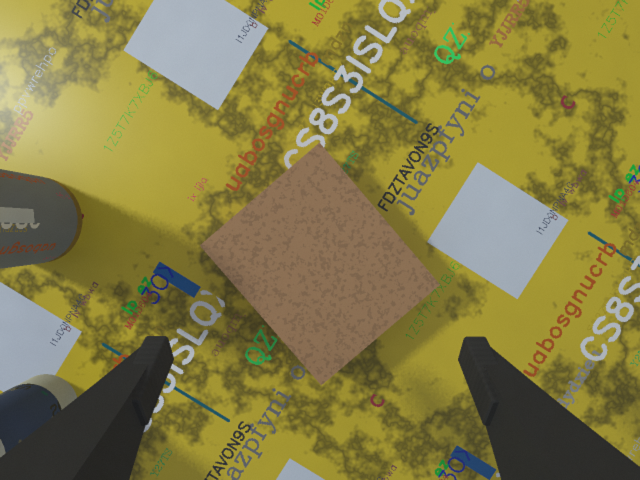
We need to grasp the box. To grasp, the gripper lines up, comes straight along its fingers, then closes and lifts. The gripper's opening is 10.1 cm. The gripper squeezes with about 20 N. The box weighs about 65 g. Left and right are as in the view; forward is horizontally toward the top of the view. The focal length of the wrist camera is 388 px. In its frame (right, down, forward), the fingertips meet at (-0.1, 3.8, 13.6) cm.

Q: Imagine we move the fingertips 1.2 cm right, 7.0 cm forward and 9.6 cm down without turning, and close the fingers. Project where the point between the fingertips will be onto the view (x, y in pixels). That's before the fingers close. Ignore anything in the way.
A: (336, 180)

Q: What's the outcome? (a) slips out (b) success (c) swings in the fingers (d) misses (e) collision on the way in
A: e
